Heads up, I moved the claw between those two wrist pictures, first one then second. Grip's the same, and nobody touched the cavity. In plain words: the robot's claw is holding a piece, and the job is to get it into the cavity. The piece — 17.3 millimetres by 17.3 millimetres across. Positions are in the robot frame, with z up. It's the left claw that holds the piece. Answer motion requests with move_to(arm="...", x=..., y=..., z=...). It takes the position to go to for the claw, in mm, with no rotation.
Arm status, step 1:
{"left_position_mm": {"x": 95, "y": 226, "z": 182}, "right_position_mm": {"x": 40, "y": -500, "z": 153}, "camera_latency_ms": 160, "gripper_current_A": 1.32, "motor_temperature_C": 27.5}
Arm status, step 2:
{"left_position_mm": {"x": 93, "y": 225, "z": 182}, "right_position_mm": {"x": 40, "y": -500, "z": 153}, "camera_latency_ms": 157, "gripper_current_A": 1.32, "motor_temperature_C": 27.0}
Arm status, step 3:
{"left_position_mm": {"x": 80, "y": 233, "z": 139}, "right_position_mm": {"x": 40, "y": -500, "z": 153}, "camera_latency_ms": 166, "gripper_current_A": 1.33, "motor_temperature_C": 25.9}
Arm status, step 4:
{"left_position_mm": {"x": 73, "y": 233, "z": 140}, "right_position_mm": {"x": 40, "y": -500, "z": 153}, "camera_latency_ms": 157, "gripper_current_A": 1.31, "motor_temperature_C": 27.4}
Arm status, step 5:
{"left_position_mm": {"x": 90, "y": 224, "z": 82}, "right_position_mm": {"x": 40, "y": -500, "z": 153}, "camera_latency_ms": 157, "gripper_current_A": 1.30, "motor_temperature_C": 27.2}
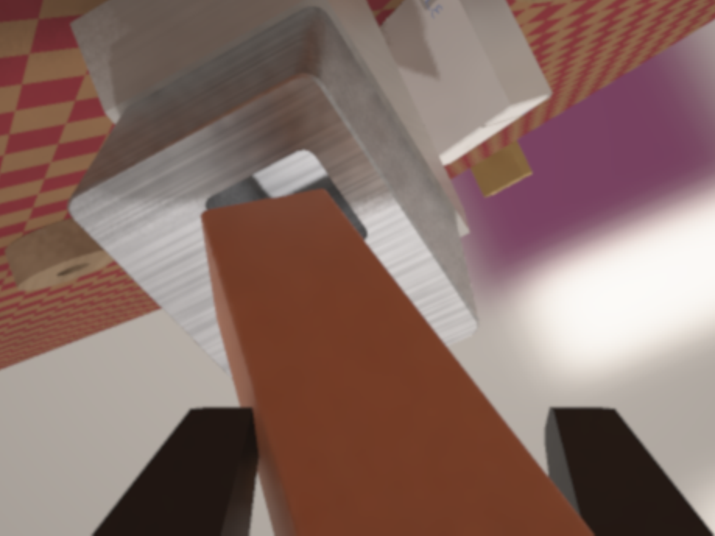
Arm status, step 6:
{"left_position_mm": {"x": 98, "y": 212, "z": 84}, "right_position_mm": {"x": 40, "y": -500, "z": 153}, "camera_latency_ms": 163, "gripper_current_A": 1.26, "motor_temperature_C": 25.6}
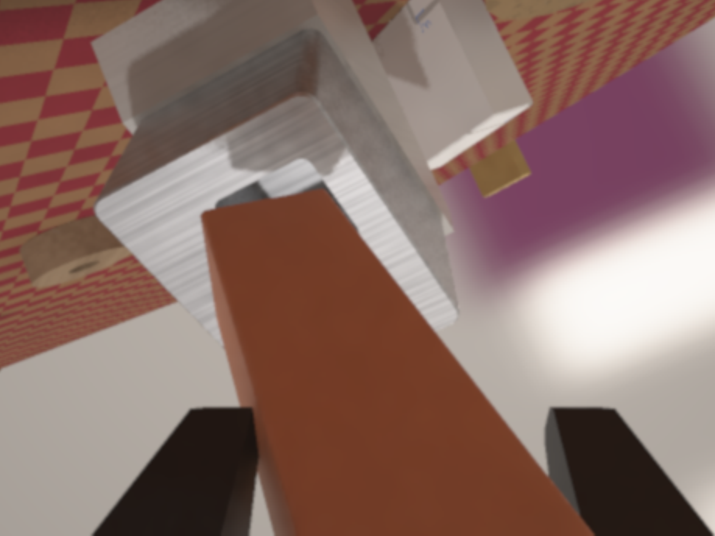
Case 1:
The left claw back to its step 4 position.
move_to(arm="left", x=73, y=233, z=140)
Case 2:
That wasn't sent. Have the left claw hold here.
move_to(arm="left", x=98, y=212, z=84)
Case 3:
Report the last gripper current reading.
1.26 A
